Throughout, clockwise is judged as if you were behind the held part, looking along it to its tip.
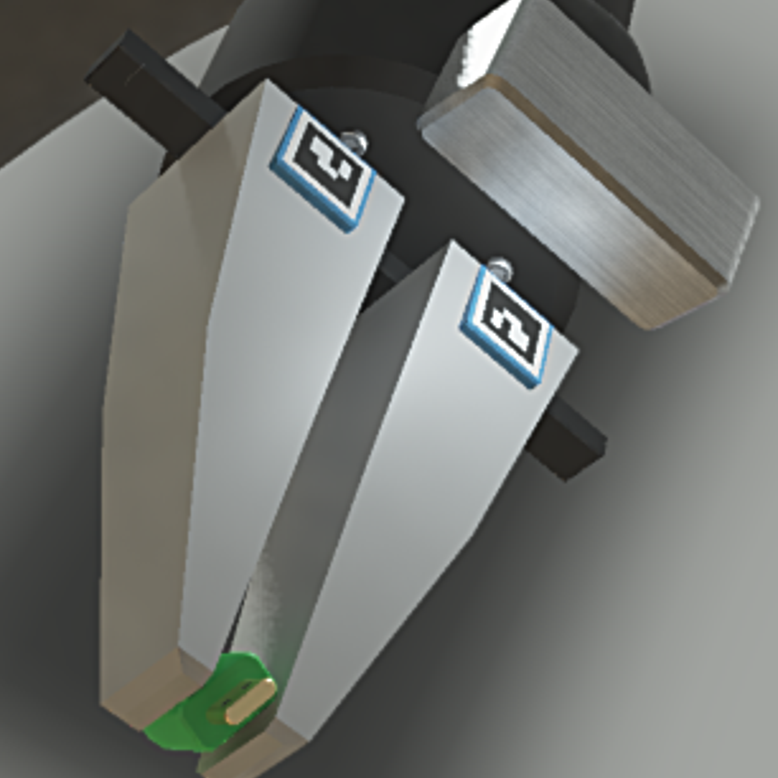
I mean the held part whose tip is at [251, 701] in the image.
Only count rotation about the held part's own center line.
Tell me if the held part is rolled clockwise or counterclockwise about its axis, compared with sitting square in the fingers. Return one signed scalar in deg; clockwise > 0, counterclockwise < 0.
-19
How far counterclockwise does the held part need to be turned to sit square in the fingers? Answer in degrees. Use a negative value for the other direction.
-19
